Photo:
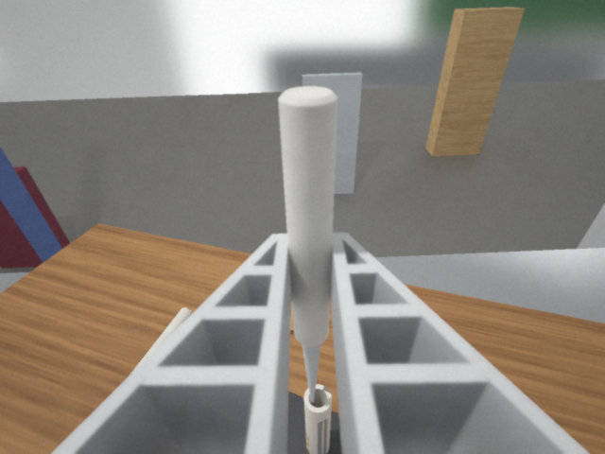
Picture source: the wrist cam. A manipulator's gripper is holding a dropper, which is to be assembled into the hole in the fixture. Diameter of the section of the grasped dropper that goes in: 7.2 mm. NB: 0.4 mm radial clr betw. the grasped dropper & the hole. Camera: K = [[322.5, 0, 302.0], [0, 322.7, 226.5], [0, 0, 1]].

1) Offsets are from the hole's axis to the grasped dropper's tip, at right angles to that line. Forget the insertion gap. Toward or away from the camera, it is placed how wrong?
Too much toward the camera

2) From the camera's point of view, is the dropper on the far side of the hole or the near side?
The near side

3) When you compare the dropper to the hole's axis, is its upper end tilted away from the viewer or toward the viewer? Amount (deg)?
0 degrees
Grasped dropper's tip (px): (312, 400)
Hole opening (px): (317, 398)
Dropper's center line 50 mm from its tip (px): (311, 323)
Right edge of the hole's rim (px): (327, 398)
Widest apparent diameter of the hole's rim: 19 px
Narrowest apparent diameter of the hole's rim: 19 px
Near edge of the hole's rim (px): (318, 407)
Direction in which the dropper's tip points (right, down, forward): [0.03, 0.81, 0.59]
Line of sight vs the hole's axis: 26 degrees
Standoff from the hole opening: 2.0 mm
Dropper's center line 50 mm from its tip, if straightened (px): (310, 324)
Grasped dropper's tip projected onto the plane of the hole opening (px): (312, 402)
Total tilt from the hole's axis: 0 degrees
